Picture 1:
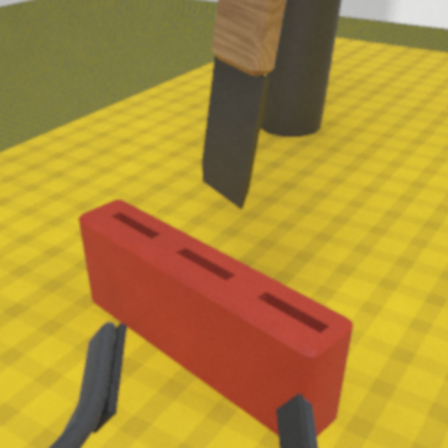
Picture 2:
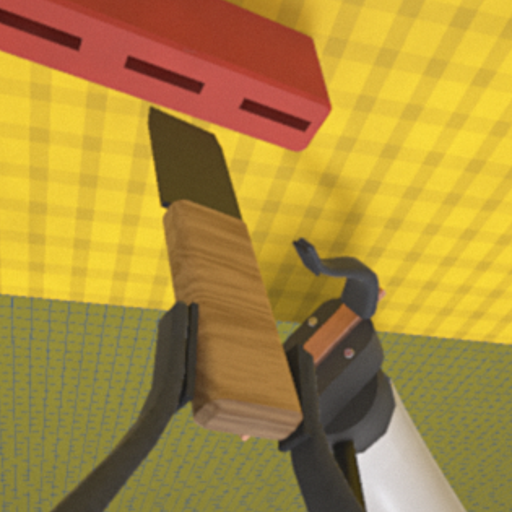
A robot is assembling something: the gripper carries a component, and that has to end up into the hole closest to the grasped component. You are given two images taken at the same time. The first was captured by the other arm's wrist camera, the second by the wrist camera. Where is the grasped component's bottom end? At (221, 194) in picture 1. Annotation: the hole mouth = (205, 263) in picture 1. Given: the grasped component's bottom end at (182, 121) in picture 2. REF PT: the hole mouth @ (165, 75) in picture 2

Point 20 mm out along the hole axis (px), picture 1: (204, 219)
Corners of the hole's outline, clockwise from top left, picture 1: (175, 252), (185, 247), (235, 275), (226, 280)
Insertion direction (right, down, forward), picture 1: [0.01, 0.80, 0.60]
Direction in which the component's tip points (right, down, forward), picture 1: [-0.12, 0.79, 0.60]
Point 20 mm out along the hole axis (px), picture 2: (164, 109)
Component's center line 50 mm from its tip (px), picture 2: (206, 228)
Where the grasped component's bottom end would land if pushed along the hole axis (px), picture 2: (182, 68)
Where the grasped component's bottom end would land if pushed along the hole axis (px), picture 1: (221, 263)

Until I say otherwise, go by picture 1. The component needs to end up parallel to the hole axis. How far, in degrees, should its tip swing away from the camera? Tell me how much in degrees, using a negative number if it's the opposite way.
0

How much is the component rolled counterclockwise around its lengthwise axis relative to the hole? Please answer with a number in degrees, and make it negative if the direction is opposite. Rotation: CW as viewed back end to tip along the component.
-9

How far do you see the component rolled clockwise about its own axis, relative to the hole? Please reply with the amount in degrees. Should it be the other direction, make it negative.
+9

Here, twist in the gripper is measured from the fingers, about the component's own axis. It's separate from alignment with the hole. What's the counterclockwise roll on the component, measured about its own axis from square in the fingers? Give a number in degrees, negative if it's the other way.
0

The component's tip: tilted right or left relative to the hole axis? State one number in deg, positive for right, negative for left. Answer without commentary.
-8

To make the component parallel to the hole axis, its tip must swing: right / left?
Right

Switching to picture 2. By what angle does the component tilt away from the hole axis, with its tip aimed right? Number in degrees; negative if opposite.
-7

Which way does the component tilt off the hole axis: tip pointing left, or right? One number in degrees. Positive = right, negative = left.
-7

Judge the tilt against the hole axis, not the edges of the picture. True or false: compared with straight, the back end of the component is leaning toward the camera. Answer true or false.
true

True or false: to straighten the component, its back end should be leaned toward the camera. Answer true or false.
false

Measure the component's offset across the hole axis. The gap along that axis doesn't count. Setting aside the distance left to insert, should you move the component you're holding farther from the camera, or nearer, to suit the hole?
Farther

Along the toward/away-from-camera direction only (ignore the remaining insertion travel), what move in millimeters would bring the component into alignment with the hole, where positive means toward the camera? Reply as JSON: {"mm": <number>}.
{"mm": -2.9}

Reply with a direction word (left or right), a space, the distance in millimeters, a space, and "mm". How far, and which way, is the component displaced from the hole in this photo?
right 6.1 mm

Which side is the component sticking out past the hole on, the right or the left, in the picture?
right
